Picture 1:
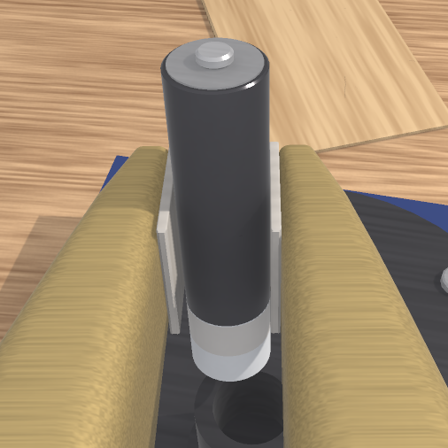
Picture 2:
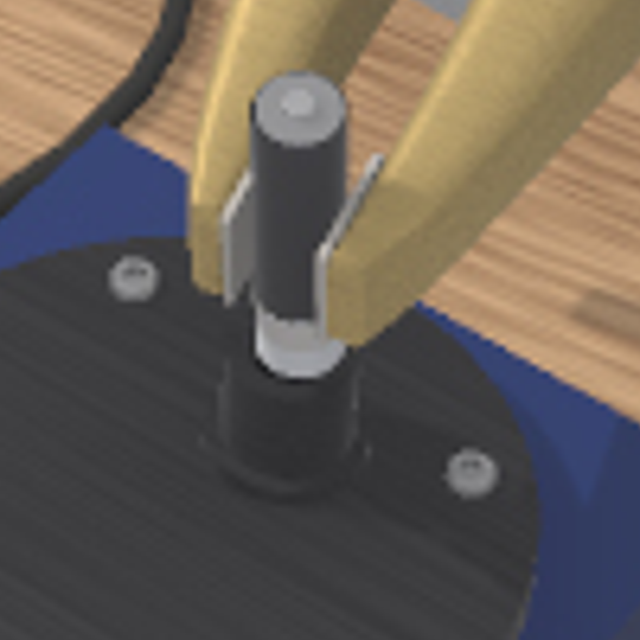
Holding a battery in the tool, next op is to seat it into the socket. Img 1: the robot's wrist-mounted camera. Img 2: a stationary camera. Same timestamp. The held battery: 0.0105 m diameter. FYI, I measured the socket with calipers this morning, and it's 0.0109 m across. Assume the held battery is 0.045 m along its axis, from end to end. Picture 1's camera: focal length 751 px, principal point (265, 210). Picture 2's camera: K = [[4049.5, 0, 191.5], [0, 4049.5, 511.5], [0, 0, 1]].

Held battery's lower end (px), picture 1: (231, 350)
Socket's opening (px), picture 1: (252, 406)
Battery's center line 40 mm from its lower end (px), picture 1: (216, 97)
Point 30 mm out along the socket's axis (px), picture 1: (251, 280)
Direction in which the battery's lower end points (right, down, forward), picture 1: [0.01, 0.75, 0.66]
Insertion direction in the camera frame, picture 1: [-0.01, 0.65, 0.76]
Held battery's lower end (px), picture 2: (301, 341)
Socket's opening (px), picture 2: (292, 347)
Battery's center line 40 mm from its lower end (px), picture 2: (299, 131)
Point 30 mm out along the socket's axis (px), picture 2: (304, 167)
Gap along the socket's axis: 7 mm
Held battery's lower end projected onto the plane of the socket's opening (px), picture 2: (298, 382)
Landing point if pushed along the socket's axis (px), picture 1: (232, 376)
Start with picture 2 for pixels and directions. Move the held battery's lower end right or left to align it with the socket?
Left
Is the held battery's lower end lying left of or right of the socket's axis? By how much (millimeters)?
Right, 1 mm
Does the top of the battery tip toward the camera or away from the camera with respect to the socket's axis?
Toward
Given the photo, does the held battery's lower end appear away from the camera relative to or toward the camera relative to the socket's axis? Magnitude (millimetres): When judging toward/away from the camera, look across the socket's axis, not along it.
Toward, 5 mm
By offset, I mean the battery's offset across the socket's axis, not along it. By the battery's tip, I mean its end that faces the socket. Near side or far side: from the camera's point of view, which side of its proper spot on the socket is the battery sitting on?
Near side
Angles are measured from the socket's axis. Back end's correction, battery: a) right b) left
a
